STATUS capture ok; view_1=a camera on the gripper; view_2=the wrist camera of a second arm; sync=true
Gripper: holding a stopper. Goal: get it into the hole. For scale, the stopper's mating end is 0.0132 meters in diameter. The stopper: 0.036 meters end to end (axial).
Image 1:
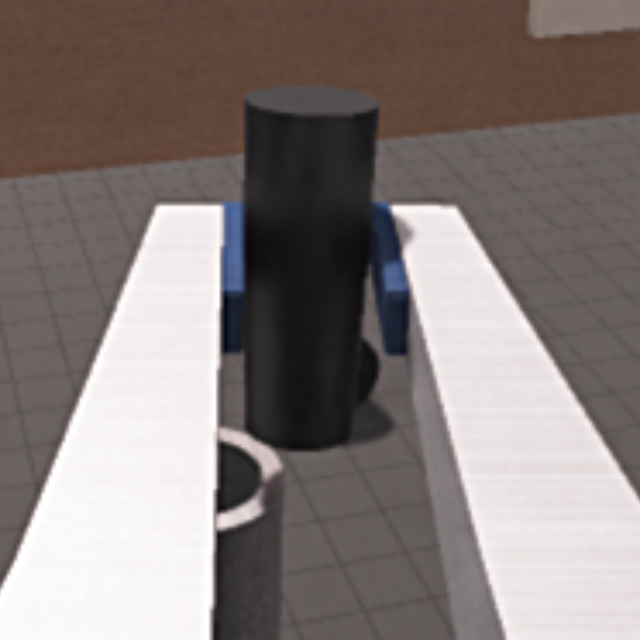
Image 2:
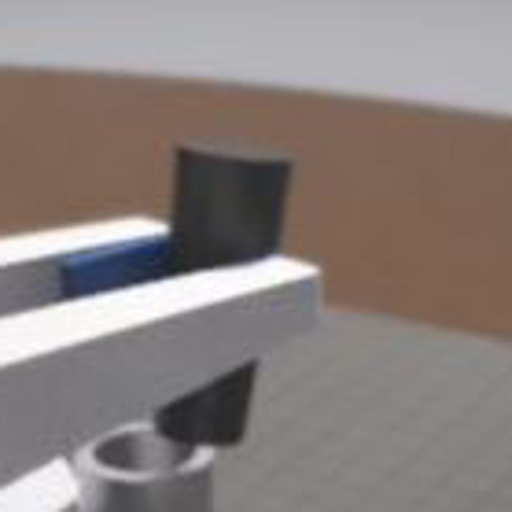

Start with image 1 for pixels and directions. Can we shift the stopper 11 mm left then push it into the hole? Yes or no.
No. Swing the stopper's top 9 degrees towards the camera, pivoting on its leading end. Then make that move, and push it straight in.

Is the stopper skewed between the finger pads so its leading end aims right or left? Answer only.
left

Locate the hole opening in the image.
[198, 475]

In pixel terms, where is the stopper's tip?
[298, 427]

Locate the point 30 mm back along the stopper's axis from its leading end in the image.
[309, 153]

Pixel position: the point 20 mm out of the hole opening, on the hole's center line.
[198, 309]

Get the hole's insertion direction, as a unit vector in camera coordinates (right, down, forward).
[-0.01, 0.96, 0.28]

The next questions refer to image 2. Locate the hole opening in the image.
[144, 450]

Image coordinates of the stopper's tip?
[198, 432]

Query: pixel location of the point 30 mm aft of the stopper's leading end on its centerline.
[228, 196]

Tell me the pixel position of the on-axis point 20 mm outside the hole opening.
[139, 307]

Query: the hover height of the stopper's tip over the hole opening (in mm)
6 mm

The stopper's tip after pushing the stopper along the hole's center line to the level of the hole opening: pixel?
[199, 475]

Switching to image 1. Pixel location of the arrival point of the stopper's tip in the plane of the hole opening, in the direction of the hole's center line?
[297, 476]

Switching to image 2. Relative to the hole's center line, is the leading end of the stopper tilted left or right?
left

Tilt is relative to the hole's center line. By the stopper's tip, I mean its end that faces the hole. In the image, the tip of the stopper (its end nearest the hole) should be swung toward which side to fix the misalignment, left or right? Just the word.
right
